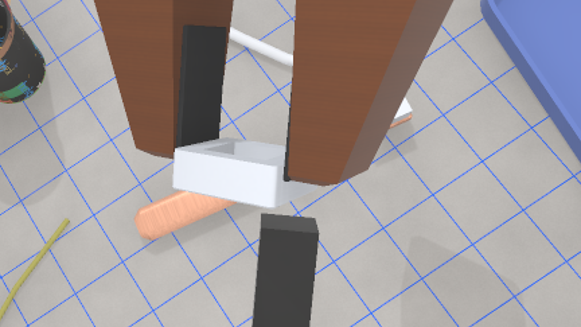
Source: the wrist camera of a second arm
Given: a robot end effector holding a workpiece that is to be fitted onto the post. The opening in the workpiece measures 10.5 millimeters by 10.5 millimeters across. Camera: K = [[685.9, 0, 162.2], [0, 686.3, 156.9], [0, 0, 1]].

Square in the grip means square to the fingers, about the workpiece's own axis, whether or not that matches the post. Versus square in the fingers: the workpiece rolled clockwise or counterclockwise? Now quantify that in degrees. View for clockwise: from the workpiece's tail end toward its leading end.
0°
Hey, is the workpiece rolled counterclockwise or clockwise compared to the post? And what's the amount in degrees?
25° clockwise
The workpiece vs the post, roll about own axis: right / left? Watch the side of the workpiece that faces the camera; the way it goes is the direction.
Left
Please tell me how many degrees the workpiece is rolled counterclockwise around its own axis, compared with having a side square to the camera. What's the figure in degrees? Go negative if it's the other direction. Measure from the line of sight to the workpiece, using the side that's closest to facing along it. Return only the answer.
-26
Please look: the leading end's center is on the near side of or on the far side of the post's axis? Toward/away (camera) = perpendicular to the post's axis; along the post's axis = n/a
Near side
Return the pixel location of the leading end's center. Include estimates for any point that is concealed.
[246, 189]
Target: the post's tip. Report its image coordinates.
[288, 222]
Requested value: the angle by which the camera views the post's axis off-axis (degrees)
75
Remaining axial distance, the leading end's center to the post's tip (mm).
9.7 mm
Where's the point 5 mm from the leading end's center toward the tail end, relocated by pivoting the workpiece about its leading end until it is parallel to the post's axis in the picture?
[248, 157]
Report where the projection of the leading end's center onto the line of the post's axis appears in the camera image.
[293, 170]
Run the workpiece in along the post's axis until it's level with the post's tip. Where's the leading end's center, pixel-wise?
[241, 249]
